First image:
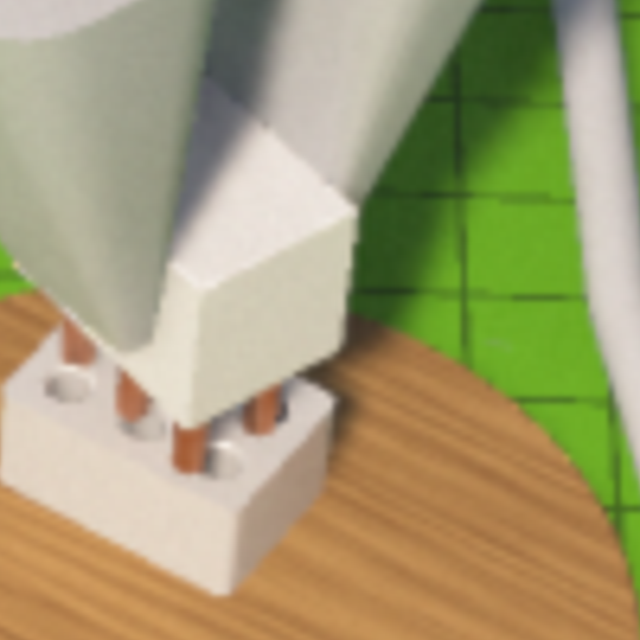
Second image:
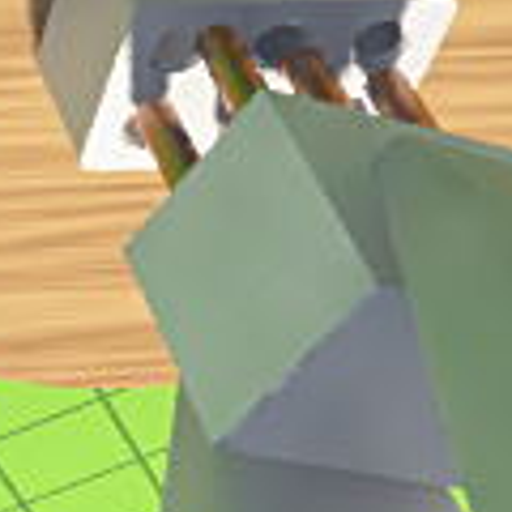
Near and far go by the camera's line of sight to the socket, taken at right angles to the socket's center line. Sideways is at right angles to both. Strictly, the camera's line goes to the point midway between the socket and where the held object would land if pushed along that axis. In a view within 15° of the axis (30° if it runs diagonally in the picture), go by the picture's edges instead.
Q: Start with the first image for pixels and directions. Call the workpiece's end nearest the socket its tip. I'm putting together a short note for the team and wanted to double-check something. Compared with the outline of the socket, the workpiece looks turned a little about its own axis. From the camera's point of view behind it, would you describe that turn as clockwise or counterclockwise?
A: Clockwise
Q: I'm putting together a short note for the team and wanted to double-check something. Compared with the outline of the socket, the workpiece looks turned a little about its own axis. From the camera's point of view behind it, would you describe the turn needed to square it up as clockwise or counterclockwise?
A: Counterclockwise
